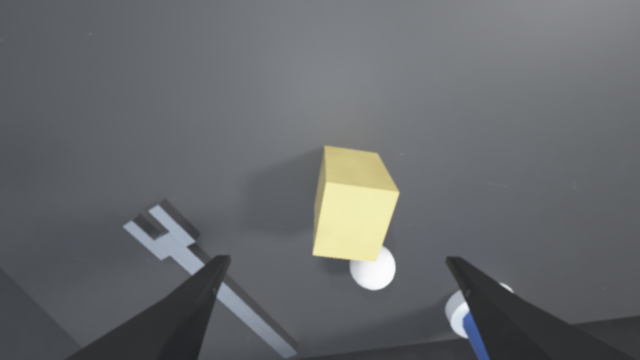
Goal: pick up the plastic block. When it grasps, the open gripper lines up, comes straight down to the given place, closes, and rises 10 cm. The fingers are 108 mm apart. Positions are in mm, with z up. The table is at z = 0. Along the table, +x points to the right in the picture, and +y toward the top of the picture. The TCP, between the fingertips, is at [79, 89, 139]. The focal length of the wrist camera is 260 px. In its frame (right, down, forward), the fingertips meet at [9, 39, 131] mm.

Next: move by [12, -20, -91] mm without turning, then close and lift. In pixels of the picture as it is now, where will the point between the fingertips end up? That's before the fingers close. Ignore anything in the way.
[344, 199]

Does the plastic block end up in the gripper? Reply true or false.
true

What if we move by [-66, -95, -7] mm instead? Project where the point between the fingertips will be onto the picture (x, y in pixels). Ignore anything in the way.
[238, 354]

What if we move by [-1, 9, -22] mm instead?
[334, 218]

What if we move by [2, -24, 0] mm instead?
[341, 291]

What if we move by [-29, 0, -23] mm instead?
[285, 229]
